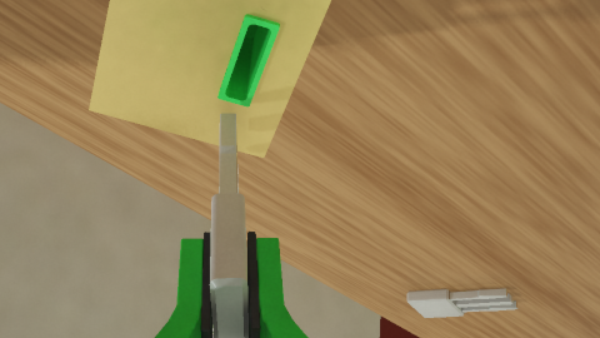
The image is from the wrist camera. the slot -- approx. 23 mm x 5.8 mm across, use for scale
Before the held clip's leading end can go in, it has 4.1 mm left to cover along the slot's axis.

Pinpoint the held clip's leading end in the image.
(229, 142)
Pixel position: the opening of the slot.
(247, 64)
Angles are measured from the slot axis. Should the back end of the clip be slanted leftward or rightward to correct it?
It should be slanted leftward.
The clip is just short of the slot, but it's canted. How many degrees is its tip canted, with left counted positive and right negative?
+6°
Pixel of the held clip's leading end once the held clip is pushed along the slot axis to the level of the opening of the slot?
(230, 131)
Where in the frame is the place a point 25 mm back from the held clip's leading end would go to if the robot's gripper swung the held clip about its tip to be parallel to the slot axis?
(218, 213)
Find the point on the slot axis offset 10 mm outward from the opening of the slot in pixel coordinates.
(244, 88)
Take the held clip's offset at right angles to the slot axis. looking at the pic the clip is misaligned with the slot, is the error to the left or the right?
to the left
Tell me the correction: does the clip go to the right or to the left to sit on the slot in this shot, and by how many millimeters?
To the right, 1.8 millimeters
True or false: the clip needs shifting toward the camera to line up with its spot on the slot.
True
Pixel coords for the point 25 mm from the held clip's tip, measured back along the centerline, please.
(229, 213)
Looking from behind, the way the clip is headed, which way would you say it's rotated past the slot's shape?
Counterclockwise.
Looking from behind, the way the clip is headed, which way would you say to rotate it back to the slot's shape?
Clockwise.
